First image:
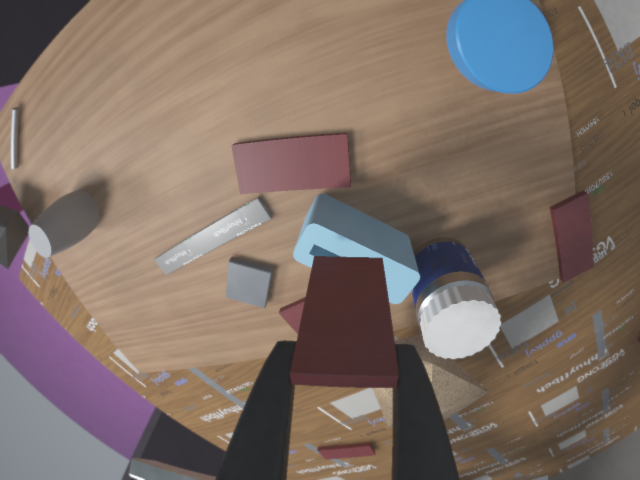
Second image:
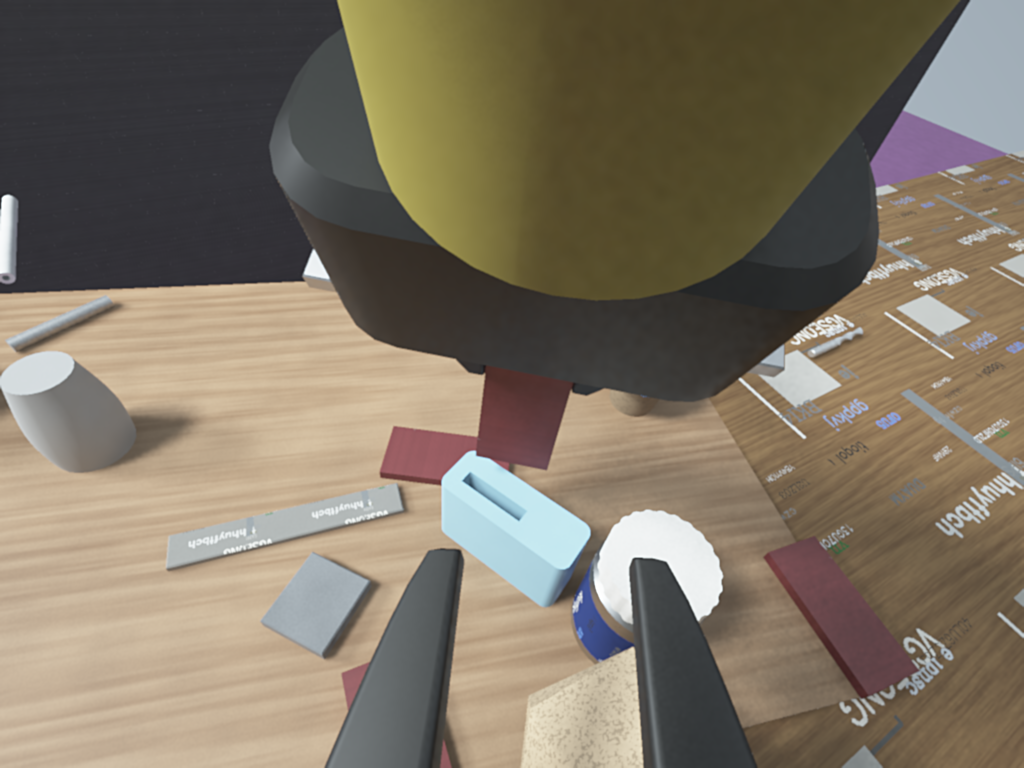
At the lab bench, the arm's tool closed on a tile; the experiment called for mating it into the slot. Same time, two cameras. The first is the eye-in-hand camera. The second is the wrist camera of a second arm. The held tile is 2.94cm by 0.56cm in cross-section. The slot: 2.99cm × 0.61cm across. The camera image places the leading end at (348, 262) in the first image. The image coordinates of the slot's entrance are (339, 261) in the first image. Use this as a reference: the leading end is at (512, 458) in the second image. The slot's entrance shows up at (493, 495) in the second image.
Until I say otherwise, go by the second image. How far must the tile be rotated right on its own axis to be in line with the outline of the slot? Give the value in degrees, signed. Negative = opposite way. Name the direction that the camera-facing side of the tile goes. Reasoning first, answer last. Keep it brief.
Across its leading end, its midline runs from (476, 451) to (547, 465)
Matched to the slot, that would run from (483, 439) to (542, 478)
So it's rolled about 27° right
Answer: -27
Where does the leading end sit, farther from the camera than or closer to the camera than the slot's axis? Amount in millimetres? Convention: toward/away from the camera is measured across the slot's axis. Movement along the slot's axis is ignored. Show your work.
The second image: leading end at (512, 458), slot at (493, 495)
The first image: leading end at (348, 262), slot at (339, 261)
Let g be the gap along the axis, d the offset away from the second image's camera, and s the offset to the right in the second image
s ≈ 4.9 mm
In the second image it looks 15.8 mm out along the axis: 0.51 g + 0.86 d - 0.02 s = 15.8
In the first image it looks -0.2 mm out along the axis: 0.53 g - 0.84 d - 0.09 s = -0.2
Solving: g = 15.3 mm, d = 9.4 mm
Answer: farther, 9.4 mm
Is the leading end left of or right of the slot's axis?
right
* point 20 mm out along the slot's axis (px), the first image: (336, 286)
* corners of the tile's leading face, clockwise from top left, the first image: (314, 255), (382, 257), (381, 268), (314, 266)
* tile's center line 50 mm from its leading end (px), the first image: (345, 346)
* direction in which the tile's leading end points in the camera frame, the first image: [0.07, -0.46, 0.89]
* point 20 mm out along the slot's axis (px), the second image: (497, 468)
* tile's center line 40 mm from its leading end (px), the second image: (525, 391)
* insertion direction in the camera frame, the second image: [-0.10, 0.68, 0.73]
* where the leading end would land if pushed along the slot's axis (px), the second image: (508, 478)
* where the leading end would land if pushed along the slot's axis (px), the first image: (349, 244)
